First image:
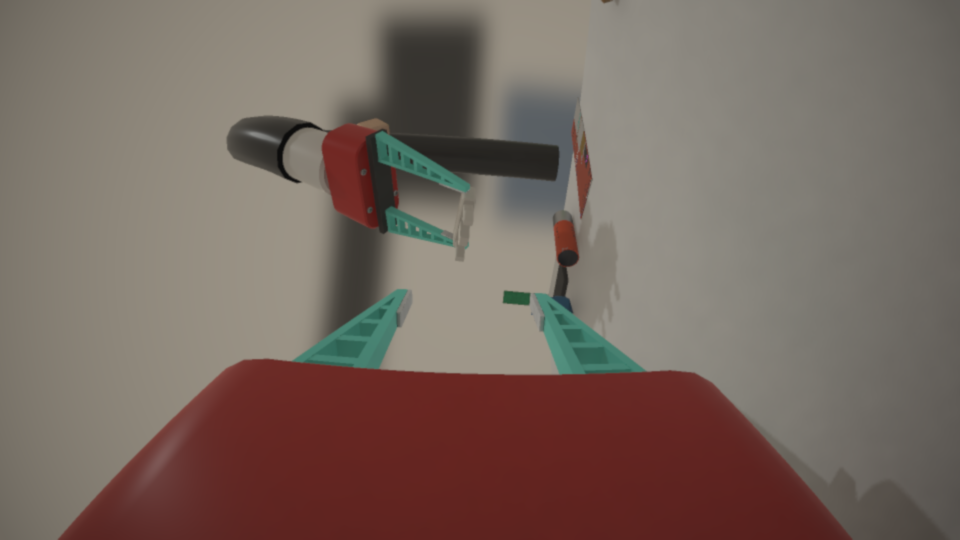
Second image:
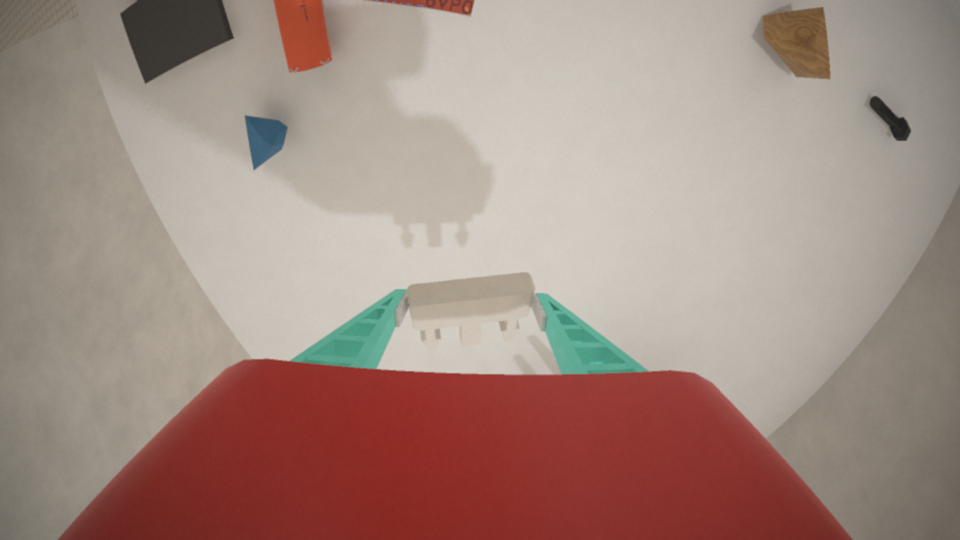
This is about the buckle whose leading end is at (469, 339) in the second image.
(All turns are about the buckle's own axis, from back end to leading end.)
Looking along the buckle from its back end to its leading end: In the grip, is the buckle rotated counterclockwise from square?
yes
